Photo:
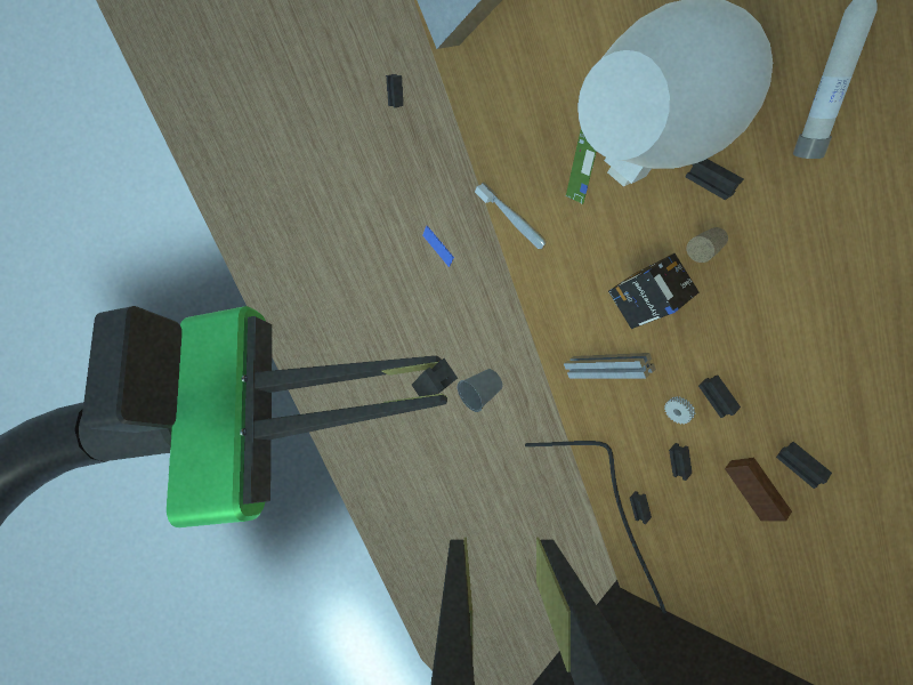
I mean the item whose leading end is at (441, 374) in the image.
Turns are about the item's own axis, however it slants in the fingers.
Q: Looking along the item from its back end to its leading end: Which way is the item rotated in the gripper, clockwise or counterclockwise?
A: clockwise
